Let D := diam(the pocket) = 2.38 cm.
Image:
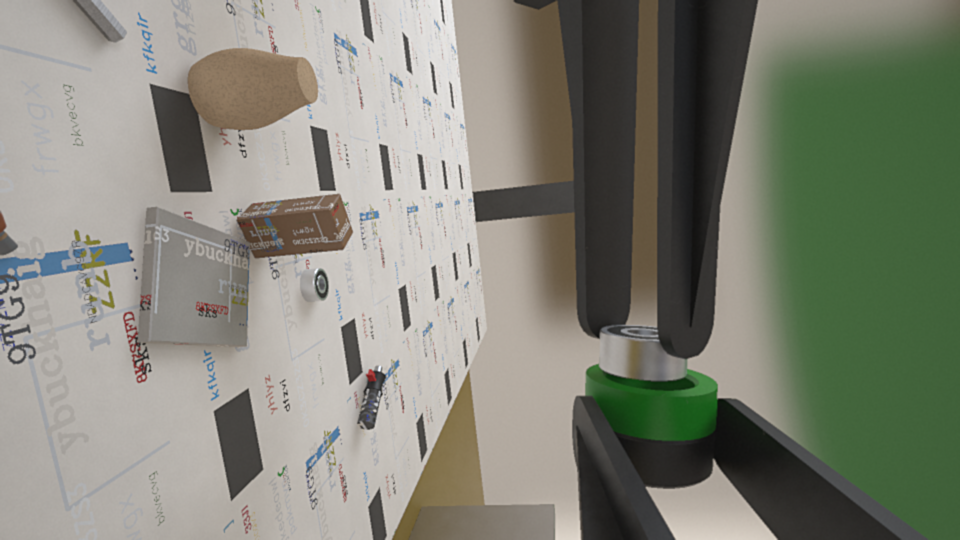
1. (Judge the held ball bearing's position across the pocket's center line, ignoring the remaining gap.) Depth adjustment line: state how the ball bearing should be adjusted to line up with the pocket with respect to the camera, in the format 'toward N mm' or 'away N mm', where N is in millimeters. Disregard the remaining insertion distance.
away 1.8 mm
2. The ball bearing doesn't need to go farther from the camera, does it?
Yes, it does.
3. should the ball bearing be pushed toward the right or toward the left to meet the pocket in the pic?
toward the right
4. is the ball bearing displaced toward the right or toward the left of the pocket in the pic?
toward the left
